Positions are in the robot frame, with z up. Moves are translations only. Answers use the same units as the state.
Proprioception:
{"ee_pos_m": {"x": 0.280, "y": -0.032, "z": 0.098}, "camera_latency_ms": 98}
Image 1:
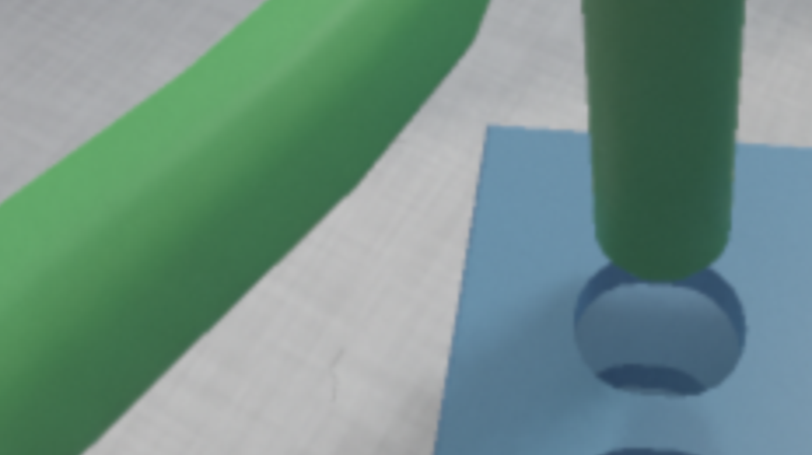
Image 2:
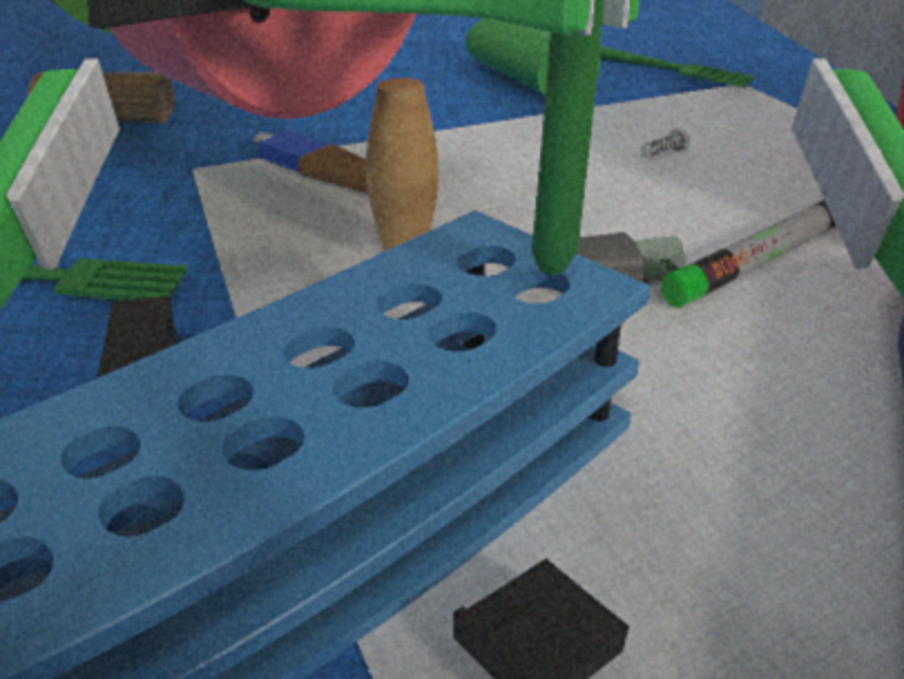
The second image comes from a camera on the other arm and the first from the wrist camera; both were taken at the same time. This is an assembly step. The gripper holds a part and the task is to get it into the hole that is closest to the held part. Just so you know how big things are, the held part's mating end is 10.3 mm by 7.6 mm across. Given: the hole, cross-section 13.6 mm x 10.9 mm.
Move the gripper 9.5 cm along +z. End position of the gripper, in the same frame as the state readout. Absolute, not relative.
{"x": 0.280, "y": -0.032, "z": 0.193}

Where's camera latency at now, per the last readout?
98 ms
